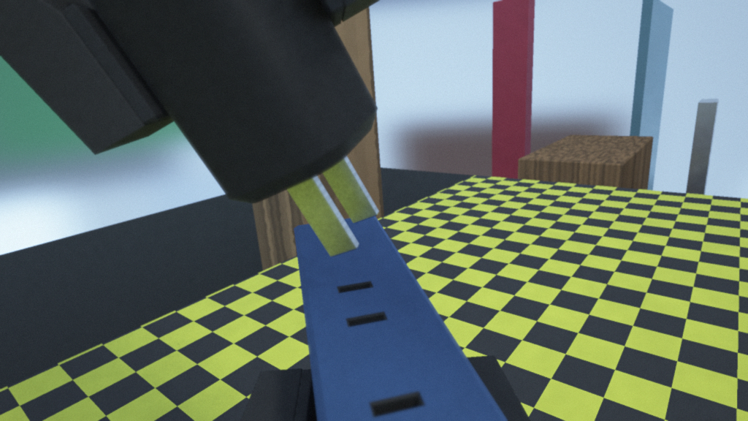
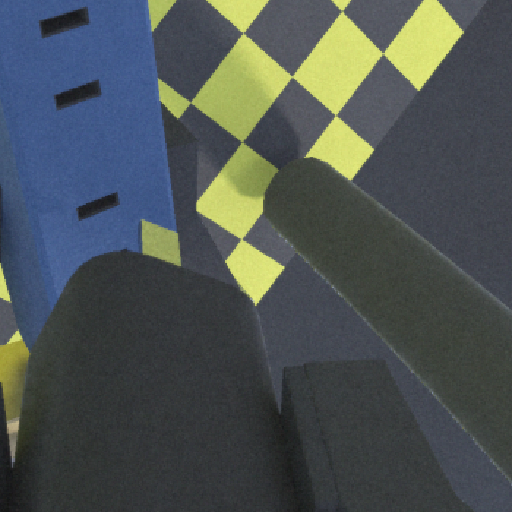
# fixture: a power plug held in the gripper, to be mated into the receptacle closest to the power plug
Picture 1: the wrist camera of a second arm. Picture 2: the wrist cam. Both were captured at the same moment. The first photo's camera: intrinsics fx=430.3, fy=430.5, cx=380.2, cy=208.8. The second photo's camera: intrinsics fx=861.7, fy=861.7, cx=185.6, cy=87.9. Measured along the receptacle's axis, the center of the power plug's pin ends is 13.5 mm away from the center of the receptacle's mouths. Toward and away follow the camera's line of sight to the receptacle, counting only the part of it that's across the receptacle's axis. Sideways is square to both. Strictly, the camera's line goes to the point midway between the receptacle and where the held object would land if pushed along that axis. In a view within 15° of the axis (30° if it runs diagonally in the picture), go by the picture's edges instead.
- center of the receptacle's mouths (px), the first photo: x=360, y=302
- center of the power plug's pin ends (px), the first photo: x=356, y=234
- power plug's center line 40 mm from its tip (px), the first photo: x=244, y=51
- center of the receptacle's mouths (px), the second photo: x=103, y=234
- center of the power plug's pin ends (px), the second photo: x=140, y=258
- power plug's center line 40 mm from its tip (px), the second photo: x=146, y=466
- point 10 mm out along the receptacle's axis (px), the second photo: x=128, y=268
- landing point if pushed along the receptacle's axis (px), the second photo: x=105, y=214
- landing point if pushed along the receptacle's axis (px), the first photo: x=361, y=291

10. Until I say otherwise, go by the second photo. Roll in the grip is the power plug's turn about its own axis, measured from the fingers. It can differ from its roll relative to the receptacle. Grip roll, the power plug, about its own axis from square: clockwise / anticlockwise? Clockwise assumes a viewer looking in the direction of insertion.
clockwise

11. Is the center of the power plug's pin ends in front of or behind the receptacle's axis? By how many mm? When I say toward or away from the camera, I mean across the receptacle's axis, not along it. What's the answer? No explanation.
in front, 3.5 mm

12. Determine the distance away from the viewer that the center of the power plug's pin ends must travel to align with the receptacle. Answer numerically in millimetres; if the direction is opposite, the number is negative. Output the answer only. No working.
3.5

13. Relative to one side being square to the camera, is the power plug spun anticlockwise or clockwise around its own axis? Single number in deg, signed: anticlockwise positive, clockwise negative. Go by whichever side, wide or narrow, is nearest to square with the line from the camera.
-27

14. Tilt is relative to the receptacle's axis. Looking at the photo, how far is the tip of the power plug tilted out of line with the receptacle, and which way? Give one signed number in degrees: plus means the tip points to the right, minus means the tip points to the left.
21°

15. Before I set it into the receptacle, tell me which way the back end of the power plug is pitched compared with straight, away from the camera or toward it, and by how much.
Toward the camera by 14°

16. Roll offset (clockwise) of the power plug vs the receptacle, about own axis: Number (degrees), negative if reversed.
33

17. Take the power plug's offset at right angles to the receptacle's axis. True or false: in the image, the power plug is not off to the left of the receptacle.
True

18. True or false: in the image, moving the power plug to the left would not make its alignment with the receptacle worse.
True

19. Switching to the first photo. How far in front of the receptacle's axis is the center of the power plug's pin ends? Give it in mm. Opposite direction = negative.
-4.2

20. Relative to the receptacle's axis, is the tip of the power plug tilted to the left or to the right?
right

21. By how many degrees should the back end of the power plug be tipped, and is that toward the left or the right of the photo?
25°, toward the right.
